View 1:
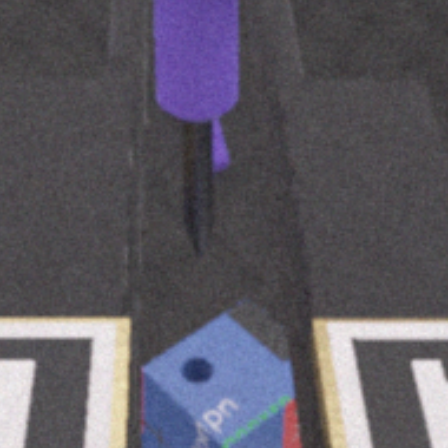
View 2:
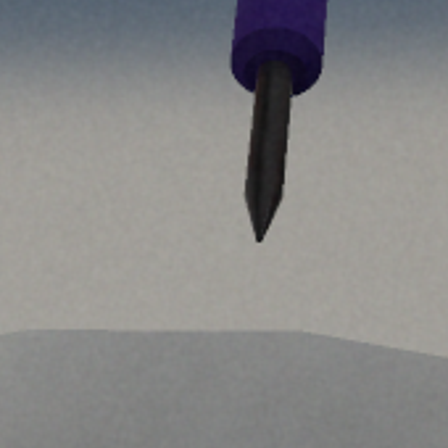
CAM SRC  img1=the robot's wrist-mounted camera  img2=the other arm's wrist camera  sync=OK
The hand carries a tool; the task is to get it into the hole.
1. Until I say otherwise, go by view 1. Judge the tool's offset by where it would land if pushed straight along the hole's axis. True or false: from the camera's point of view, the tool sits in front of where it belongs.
True
